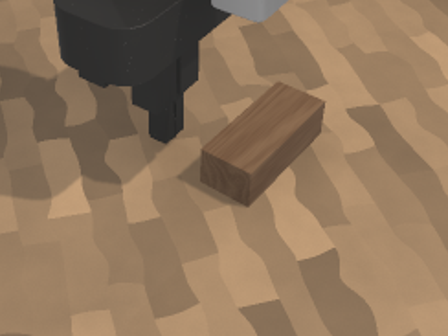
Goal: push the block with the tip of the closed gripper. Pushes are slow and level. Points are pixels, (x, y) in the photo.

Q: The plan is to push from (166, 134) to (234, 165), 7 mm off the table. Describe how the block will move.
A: It slides, and turns counterclockwise by about 20° (seen from above).

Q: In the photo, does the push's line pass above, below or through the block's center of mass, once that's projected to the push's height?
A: Below it

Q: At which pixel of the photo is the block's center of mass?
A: (263, 140)

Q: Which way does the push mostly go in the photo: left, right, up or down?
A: right
